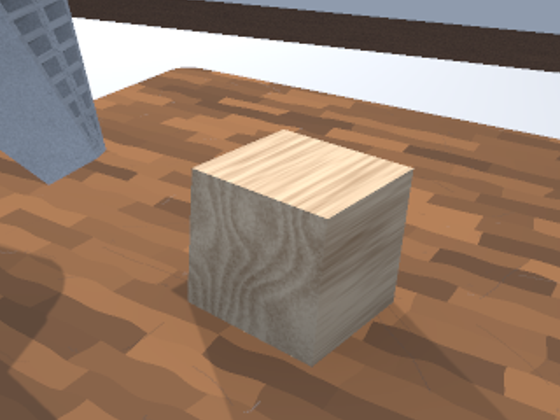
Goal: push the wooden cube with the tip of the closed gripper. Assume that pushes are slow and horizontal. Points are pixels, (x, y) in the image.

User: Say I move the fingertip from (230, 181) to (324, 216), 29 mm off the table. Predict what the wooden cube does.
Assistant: It slides, and turns clockwise by about 35° (seen from above).
